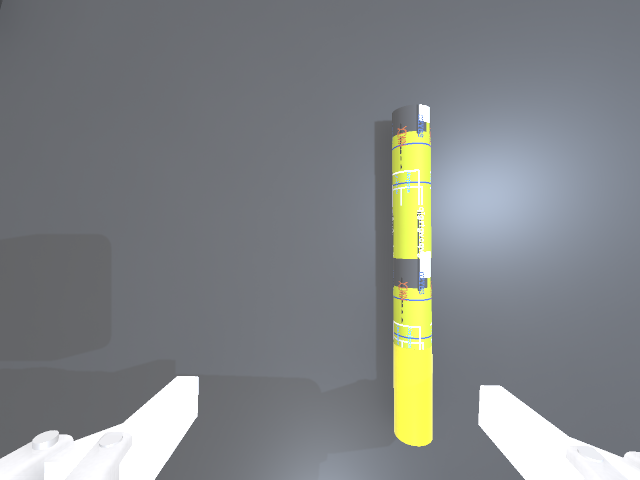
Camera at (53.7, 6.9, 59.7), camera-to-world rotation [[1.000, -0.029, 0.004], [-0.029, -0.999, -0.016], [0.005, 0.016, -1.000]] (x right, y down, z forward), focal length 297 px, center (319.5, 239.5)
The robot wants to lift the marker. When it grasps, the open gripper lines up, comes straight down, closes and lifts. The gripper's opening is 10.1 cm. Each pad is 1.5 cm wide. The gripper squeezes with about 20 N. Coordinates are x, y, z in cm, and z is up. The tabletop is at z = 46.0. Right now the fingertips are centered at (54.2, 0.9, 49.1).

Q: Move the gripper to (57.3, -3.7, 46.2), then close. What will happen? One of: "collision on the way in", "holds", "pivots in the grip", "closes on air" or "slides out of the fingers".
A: closes on air

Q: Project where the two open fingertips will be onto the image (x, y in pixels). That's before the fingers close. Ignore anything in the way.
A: (293, 459) and (512, 466)

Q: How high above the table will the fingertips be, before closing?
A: 0.2 cm
